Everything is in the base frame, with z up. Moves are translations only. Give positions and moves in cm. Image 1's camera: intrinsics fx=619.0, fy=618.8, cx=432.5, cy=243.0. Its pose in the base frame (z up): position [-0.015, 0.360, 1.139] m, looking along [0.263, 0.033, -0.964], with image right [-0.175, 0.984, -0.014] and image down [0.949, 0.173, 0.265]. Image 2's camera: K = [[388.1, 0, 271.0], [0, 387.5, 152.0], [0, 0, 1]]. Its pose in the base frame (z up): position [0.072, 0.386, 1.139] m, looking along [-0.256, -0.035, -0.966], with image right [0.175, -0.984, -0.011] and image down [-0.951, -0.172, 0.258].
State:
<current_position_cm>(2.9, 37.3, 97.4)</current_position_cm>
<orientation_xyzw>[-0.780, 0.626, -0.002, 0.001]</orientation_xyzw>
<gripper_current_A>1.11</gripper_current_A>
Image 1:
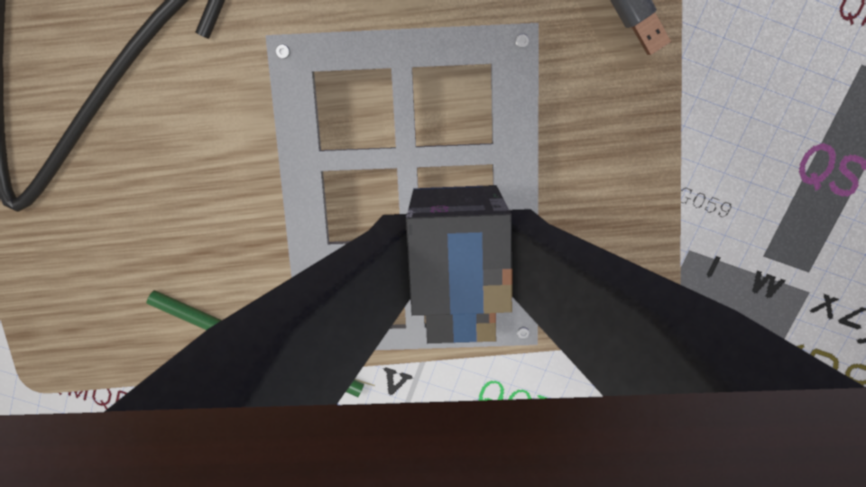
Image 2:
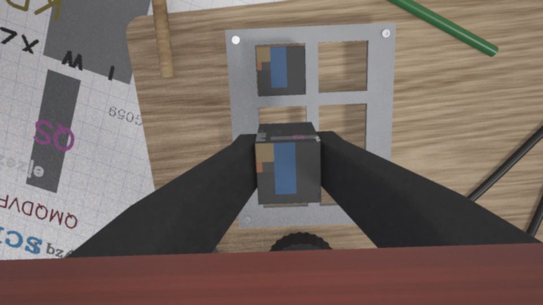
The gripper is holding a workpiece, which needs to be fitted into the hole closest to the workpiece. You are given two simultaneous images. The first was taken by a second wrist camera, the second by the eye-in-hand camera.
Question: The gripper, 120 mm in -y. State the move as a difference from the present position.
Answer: (0.0, -12.0, 0.0)
